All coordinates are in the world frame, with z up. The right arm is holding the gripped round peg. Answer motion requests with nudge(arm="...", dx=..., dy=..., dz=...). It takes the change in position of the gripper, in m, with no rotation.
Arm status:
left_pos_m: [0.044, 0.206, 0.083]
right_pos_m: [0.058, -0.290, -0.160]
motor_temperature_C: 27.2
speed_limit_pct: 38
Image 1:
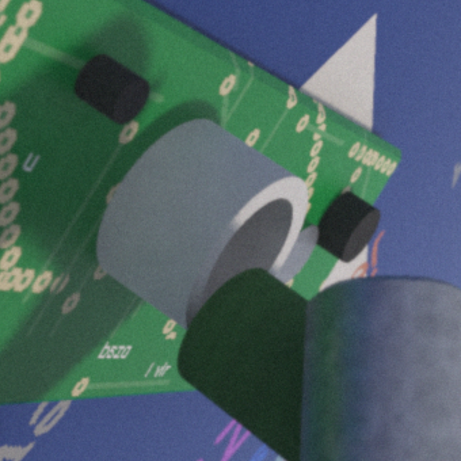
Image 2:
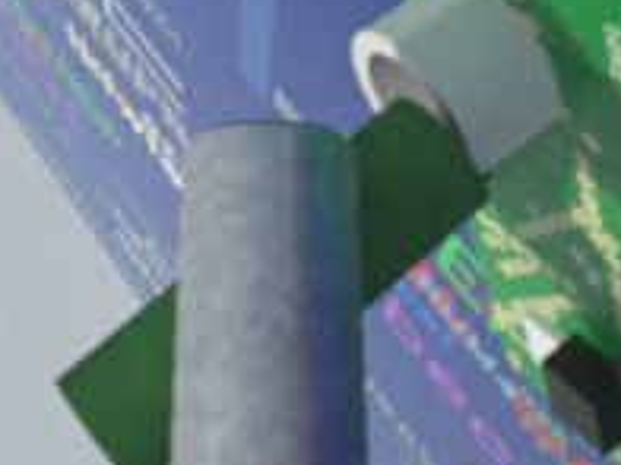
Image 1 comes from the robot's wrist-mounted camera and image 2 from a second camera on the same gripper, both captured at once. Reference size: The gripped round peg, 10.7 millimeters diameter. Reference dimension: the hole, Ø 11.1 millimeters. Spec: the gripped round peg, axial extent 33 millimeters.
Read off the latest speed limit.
38%

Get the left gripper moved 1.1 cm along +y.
nudge(arm="left", dx=0.000, dy=0.011, dz=0.000)
